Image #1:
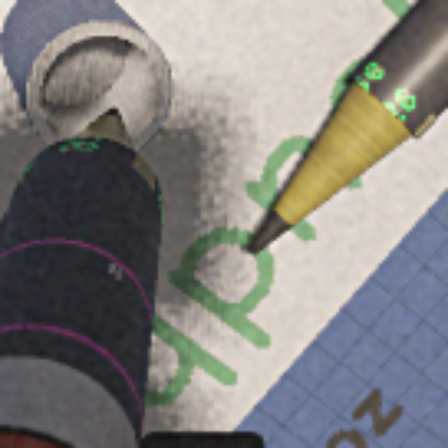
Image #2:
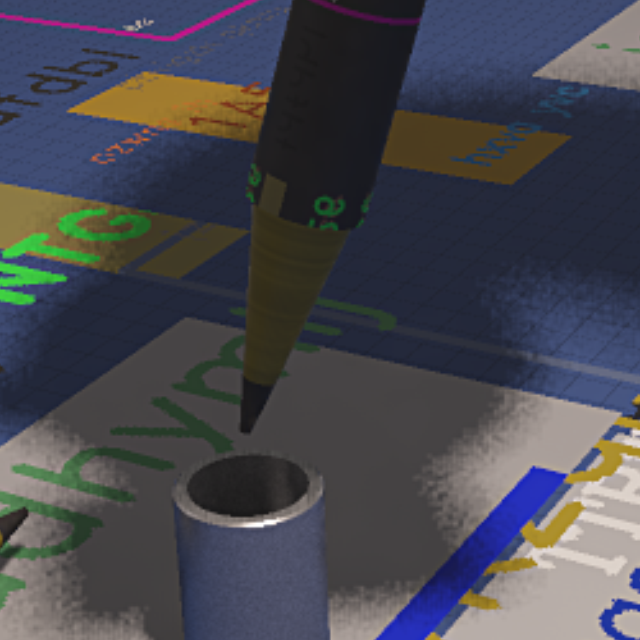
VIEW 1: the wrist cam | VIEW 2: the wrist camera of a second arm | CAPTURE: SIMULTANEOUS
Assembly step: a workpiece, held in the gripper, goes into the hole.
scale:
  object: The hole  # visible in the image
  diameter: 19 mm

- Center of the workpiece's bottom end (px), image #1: (113, 112)
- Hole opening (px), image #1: (101, 94)
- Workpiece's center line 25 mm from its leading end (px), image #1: (98, 170)
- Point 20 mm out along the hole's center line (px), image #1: (129, 135)
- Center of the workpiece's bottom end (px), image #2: (245, 431)
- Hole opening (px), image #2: (248, 485)
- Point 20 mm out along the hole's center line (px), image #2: (241, 370)
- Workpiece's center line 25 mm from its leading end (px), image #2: (284, 283)
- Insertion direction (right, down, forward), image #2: [0.03, 0.89, 0.45]
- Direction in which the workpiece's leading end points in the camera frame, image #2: [-0.25, 0.88, 0.40]
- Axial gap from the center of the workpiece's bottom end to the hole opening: 10 mm
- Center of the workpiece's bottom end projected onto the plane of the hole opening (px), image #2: (248, 484)
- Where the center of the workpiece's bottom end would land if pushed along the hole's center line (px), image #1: (100, 94)
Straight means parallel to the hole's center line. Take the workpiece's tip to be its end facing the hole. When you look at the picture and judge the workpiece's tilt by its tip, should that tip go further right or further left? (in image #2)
The tip should go further right.
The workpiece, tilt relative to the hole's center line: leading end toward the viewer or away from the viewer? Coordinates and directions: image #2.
Toward
